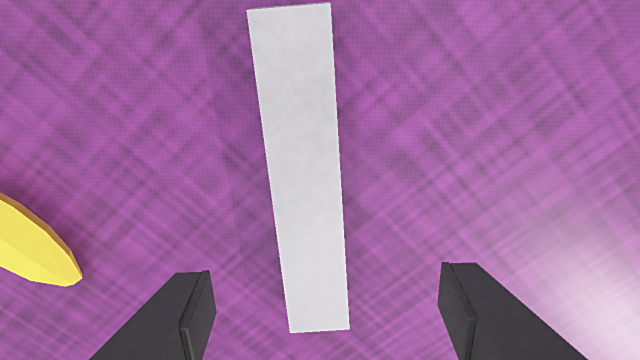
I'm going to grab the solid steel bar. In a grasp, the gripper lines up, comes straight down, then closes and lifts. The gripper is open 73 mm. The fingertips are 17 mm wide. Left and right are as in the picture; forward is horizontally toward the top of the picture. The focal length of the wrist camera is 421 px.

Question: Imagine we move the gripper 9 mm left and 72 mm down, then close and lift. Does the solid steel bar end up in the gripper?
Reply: Yes

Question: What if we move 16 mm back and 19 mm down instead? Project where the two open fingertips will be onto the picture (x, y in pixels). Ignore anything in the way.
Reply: [228, 292] and [420, 286]

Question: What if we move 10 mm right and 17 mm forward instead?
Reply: [239, 248] and [476, 240]

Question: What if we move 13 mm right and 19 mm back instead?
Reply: [256, 335] and [469, 328]

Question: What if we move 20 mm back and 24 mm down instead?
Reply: [232, 292] and [416, 286]

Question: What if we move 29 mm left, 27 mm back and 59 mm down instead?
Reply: [186, 256] and [339, 251]

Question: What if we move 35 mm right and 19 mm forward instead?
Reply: [321, 242] and [560, 233]
